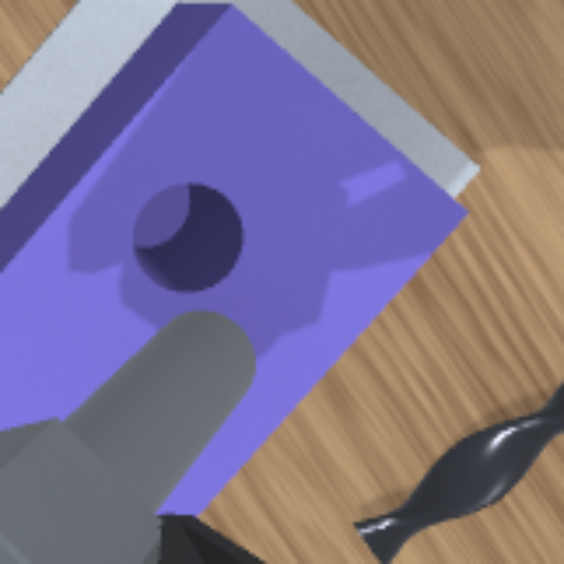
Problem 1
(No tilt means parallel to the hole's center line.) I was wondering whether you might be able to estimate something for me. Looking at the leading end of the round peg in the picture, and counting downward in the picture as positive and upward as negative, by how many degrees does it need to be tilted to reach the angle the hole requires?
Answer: +3°
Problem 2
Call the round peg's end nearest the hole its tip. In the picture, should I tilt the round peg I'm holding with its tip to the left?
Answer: Yes
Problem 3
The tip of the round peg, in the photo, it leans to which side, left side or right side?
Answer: right
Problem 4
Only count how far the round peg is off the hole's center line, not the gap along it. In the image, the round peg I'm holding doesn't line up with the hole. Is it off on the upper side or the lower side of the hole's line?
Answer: lower
